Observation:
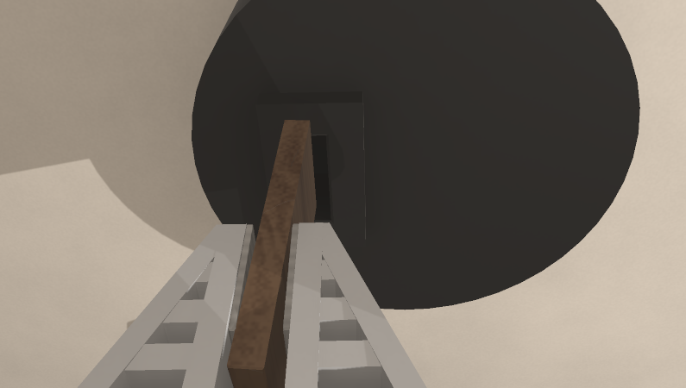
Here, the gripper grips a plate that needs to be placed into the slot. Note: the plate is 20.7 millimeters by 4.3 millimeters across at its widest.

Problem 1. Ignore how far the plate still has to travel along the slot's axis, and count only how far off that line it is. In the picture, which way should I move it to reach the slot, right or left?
right
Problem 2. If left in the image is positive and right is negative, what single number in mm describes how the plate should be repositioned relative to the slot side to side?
-3.1 mm
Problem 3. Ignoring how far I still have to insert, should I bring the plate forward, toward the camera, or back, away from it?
I should bring it back.
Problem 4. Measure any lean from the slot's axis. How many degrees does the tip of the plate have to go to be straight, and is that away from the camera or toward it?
8°, away from the camera
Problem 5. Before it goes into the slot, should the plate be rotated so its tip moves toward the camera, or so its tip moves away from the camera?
It should be rotated so its tip moves away from the camera.
